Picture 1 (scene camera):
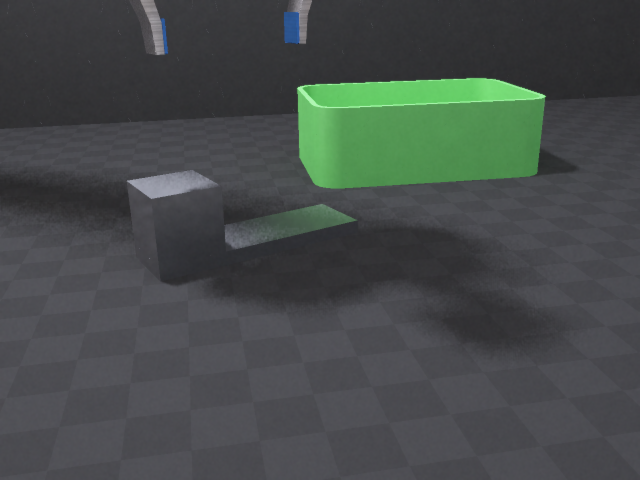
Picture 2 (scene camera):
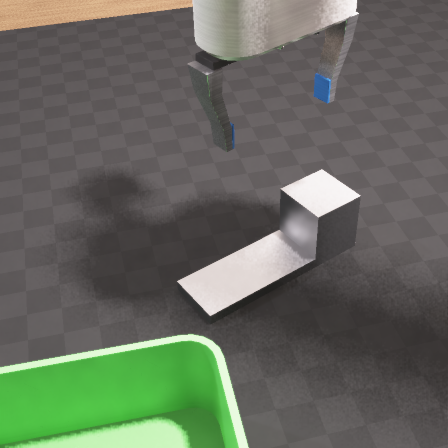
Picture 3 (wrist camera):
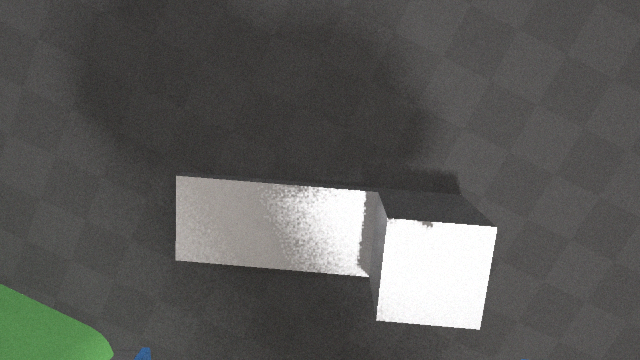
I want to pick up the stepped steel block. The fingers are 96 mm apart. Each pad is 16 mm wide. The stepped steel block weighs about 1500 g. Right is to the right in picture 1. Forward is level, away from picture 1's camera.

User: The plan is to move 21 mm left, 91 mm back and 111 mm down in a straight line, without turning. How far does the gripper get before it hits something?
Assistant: All the way
